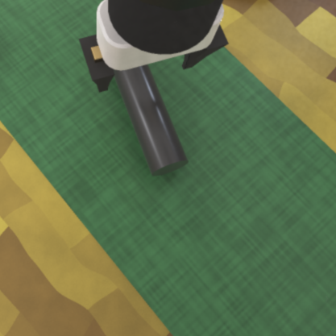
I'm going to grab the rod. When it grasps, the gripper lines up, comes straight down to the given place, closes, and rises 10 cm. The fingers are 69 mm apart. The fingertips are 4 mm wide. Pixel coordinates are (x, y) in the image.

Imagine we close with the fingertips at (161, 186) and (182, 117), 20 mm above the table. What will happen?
It slips out as the fingers close.
